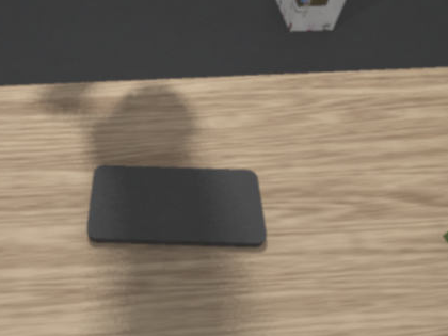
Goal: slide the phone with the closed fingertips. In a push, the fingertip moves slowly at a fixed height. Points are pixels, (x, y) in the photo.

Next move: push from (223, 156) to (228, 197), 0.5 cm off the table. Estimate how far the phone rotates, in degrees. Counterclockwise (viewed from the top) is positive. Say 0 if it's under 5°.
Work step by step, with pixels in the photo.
In the photo, it goes mostly down.
The center of mass is at (175, 204).
The push's line passes right of the center of mass.
Pushing down, right of the center of mass, turns it clockwise.
Answer: -20
